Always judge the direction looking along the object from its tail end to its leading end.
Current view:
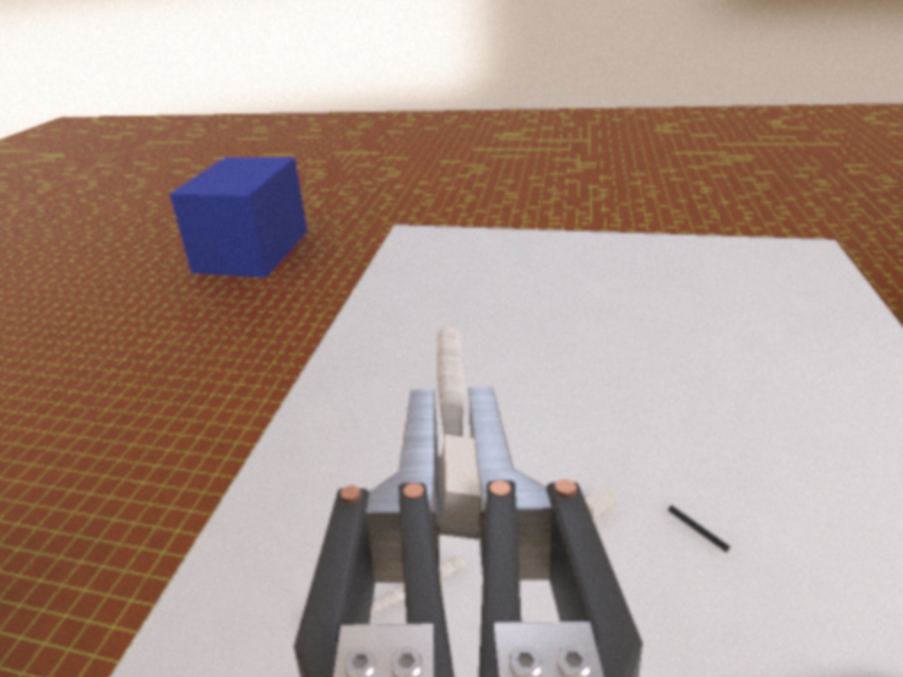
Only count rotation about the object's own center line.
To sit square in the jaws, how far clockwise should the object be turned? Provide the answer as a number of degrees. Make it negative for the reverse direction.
-12
